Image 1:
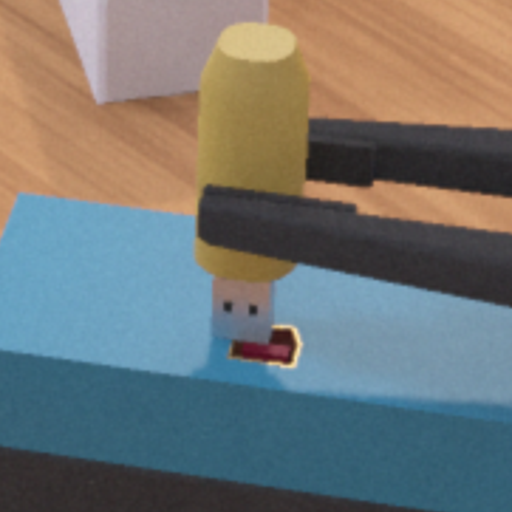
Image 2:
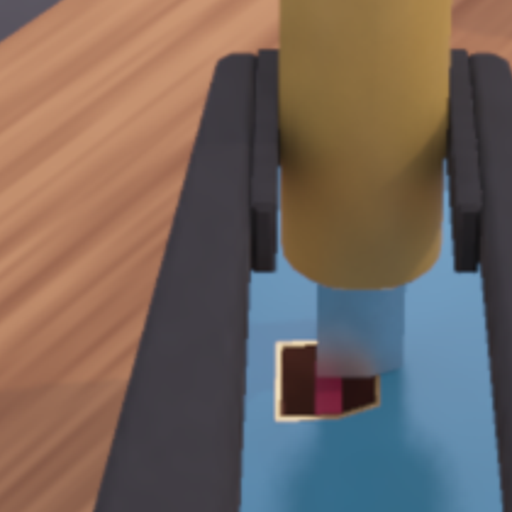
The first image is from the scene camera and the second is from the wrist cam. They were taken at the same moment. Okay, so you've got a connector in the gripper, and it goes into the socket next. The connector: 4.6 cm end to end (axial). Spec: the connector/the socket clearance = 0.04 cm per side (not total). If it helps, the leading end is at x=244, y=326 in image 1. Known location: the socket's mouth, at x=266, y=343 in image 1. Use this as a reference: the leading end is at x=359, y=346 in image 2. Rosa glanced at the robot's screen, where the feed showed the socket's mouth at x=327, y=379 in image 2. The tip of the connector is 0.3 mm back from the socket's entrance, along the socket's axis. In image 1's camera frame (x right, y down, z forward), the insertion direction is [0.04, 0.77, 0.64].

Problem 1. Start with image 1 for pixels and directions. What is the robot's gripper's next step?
Tilt the connector's upper end 2 deg to the near side, pivoting on its leading end. Shift the connector 3 mm right and 3 mm to the near side. Then push it straight in.
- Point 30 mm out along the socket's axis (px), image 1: x=274, y=168
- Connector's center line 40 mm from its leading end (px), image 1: x=255, y=83
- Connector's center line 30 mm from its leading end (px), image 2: x=363, y=58
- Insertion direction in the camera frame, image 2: [0.03, 0.86, 0.52]
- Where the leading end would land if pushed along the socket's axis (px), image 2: x=359, y=349
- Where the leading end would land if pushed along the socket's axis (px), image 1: x=244, y=328
